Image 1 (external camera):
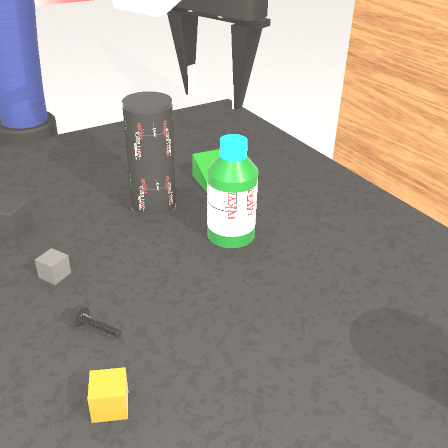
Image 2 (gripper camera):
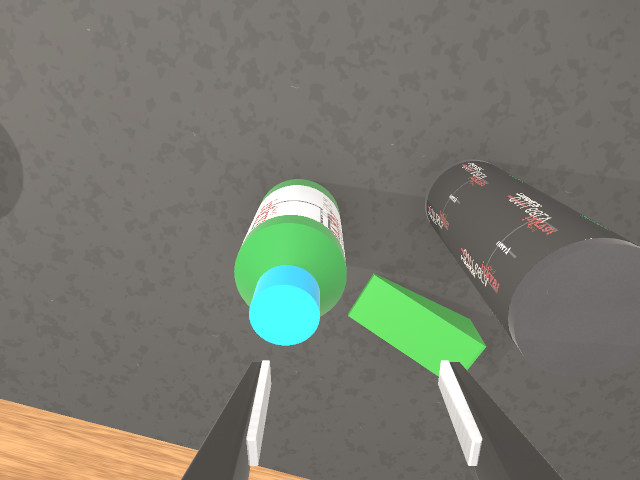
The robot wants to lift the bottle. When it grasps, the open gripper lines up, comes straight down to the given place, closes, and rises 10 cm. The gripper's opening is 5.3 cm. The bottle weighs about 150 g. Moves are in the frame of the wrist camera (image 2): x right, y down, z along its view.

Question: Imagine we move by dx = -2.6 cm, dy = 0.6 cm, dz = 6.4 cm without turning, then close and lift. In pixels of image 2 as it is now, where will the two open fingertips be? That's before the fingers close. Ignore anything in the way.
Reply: (232, 340) and (345, 340)

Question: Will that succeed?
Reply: No.
